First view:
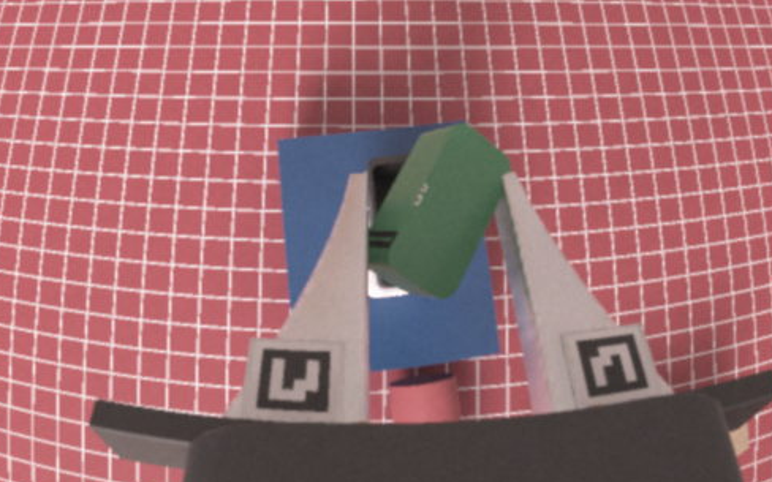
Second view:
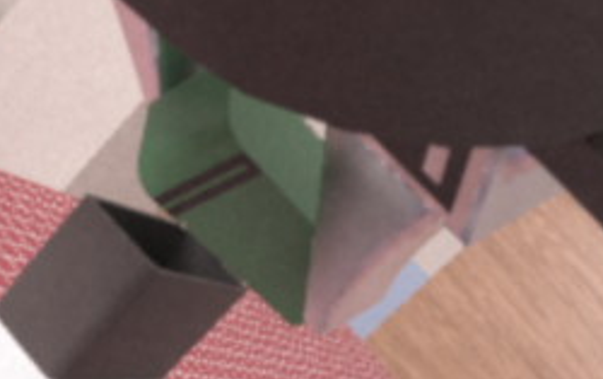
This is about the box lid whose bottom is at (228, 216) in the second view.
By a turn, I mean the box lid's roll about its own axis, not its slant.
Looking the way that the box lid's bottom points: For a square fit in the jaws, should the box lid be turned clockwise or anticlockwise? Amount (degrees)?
anticlockwise, 31°

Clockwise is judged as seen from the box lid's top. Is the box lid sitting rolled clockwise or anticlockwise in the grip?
clockwise

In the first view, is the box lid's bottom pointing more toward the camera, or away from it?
away

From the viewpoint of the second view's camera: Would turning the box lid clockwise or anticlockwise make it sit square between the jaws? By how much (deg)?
anticlockwise, 31°
